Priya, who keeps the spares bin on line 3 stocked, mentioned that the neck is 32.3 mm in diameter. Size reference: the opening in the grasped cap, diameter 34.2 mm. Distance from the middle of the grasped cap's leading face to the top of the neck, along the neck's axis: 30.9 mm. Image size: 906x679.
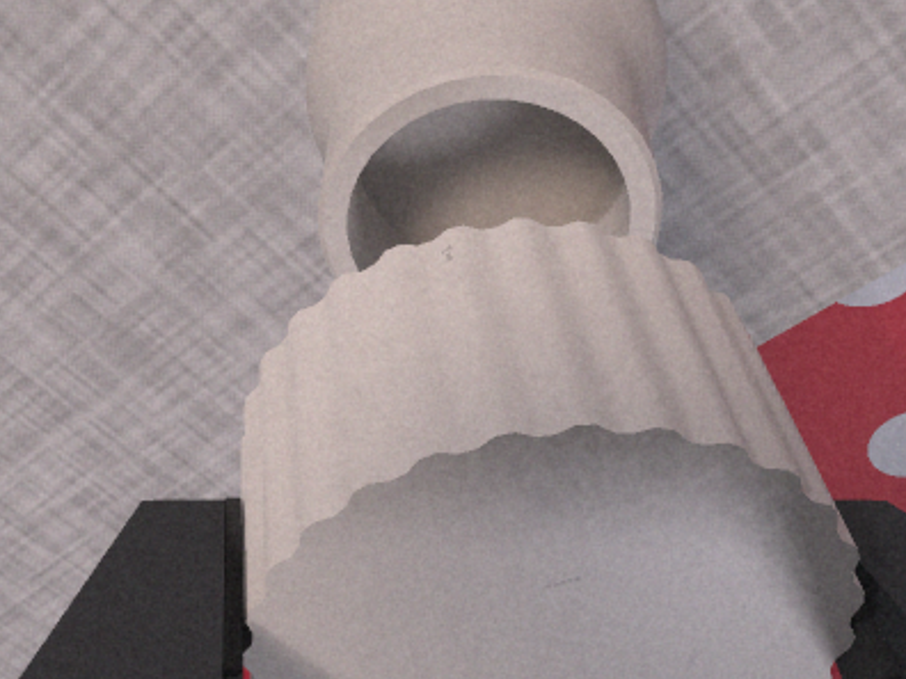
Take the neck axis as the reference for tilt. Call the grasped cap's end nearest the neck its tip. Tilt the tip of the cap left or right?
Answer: Right
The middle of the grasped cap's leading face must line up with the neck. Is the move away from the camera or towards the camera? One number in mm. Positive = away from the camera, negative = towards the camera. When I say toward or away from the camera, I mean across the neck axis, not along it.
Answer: 0.5
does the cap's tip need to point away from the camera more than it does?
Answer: yes
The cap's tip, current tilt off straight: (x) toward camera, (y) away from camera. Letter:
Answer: x
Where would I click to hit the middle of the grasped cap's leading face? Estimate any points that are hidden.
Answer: (495, 435)
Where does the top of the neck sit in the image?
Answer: (485, 227)
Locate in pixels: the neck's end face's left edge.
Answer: (324, 236)
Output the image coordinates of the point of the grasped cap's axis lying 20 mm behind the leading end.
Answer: (543, 641)
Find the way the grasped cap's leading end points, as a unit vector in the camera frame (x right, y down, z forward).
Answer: [0.00, -0.66, 0.75]
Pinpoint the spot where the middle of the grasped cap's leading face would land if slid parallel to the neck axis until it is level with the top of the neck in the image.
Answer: (488, 222)
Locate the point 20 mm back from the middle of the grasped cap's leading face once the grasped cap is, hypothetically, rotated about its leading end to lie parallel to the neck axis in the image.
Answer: (502, 637)
